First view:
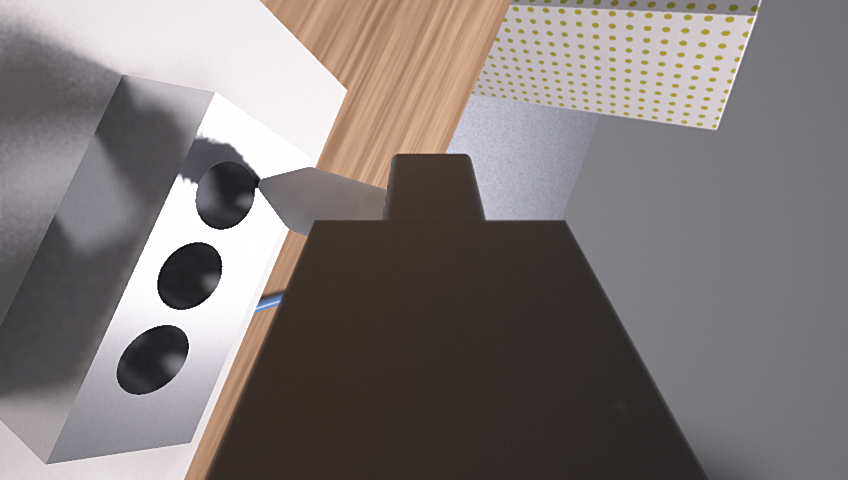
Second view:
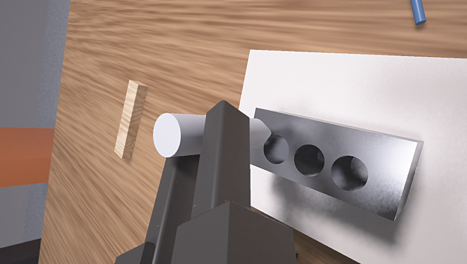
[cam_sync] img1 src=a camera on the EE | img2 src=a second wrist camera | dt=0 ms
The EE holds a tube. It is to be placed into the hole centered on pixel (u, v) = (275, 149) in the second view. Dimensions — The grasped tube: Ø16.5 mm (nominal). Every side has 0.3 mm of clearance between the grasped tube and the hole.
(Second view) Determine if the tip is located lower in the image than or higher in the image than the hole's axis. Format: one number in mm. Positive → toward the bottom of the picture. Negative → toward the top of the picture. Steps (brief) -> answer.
Tip at (268,133), hole at (275,149)
Gap along the axis ≈ 1.3 mm
Pushed straight in, it lands at (269,133)
Its miss has a component of 16.5 px toward the top of the picture
Scale that way ≈ 1.69 px/mm
Offset = 16.5 / 1.69 = 9.8 mm
Answer: -9.8
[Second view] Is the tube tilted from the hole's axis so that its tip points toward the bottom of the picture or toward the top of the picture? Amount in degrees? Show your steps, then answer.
Tip at (268,133)
50 mm back along its center line: (209,134)
If it were straight, that would be at (207,131)
The difference has a component of 2.7 px toward the bottom of the picture
At about 2.26 px/mm, that's 2.7 / 2.26 = 1.2 mm
Its rear end leans asin(1.2 / 50) = 1° that way, so its tip points toward the top of the picture
Answer: 1° up
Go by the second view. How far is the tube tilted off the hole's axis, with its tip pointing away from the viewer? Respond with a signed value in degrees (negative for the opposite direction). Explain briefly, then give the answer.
If it were straight, the tube would be seen about 33° from end-on
It's seen about 31° from end-on
Its rear end leans 33 - 31 = 2° toward the viewer, so its tip points away from the viewer
Answer: 2
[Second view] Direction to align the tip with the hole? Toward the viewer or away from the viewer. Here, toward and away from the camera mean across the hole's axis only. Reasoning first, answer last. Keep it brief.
The second view: tip at (268,133), hole at (275,149)
The first view: tip at (264,185), hole at (227,196)
Let g be the gap along the axis, d the offset away from the second view's camera, and s the offset downward in the second view
s ≈ -9.7 mm
In the second view it looks 3.6 mm out along the axis: 0.52 g + 0.86 d + 0.05 s = 3.6
In the first view it looks 7.5 mm out along the axis: 0.65 g - 0.15 d - 0.75 s = 7.5
Solving: g = 1.3 mm, d = 4.0 mm
Answer: toward
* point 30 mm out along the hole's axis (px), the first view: (319,227)
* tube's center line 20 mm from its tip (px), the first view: (320,205)
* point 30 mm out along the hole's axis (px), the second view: (244,151)
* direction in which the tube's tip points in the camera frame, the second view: [0.62, -0.01, 0.78]
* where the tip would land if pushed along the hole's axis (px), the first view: (260,184)
